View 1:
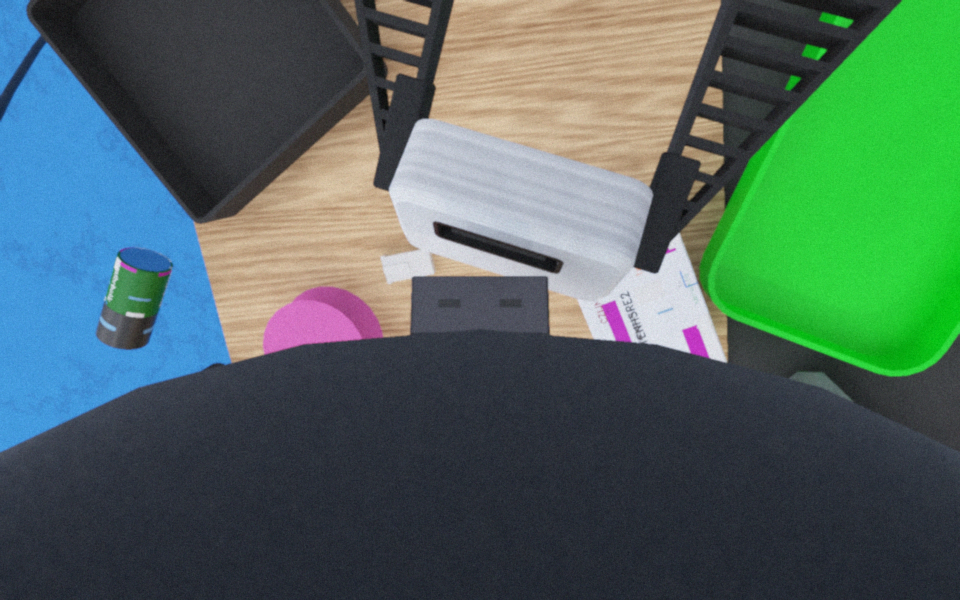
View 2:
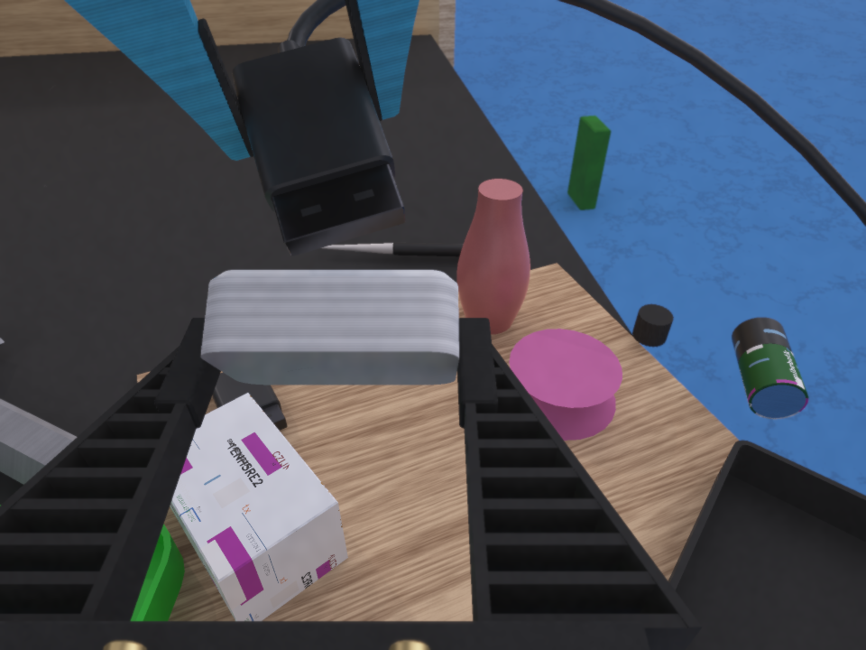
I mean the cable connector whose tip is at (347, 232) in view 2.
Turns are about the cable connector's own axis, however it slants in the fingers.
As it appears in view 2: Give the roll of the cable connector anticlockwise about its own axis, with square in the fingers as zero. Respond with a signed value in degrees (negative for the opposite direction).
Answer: 0

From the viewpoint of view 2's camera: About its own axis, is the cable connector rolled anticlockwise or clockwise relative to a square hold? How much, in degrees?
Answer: 0°
